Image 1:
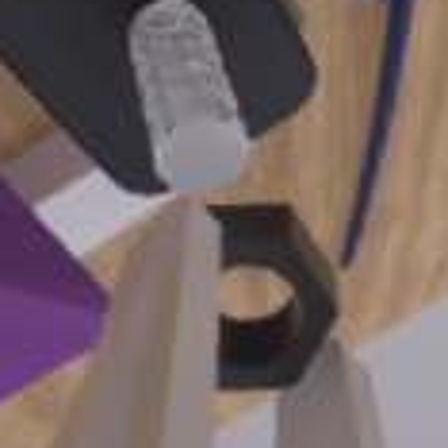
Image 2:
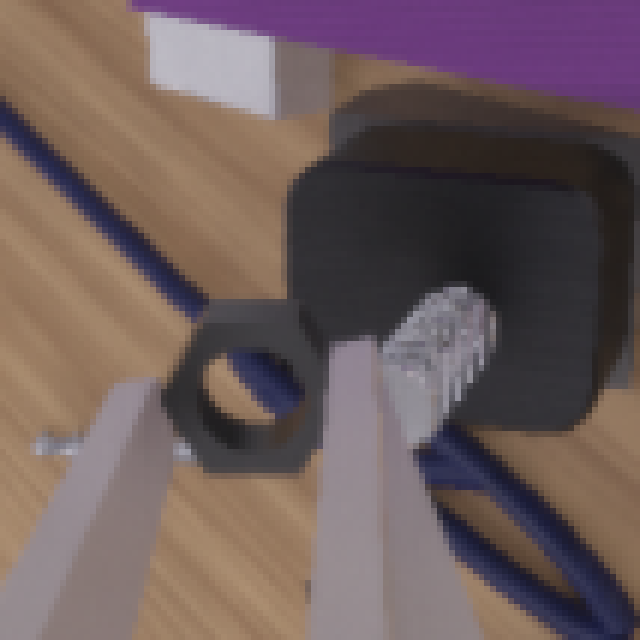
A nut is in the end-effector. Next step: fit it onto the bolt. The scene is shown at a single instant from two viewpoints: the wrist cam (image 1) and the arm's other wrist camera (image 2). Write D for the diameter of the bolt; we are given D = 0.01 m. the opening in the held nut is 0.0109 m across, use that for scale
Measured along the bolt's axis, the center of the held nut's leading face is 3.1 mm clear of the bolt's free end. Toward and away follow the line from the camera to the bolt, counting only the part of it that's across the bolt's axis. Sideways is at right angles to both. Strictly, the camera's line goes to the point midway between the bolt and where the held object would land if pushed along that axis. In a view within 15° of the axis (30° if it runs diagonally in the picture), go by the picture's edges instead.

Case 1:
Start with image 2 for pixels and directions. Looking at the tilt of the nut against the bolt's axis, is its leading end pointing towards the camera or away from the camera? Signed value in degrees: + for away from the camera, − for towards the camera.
15
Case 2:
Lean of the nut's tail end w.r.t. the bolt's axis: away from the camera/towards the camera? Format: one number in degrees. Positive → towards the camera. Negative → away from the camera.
15
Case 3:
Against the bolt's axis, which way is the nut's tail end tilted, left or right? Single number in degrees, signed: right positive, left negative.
12
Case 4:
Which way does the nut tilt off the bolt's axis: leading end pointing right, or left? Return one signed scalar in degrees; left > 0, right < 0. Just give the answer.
12
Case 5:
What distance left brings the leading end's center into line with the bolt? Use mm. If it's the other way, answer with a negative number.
-12.7
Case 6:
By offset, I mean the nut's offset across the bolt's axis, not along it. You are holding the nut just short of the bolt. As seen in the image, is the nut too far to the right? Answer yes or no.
No
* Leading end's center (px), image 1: [248, 272]
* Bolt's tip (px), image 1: [203, 158]
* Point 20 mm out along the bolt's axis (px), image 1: [244, 303]
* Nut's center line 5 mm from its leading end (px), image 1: [247, 298]
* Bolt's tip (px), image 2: [391, 408]
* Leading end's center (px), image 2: [257, 373]
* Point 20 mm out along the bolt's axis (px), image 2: [324, 491]
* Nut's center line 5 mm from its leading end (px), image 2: [254, 389]
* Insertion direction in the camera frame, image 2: [0.33, -0.39, 0.86]
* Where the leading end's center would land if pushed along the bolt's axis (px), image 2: [268, 362]
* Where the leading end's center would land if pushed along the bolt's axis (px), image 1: [242, 252]
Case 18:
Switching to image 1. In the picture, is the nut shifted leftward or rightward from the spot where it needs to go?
It's shifted rightward.
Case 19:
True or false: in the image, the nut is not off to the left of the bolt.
True
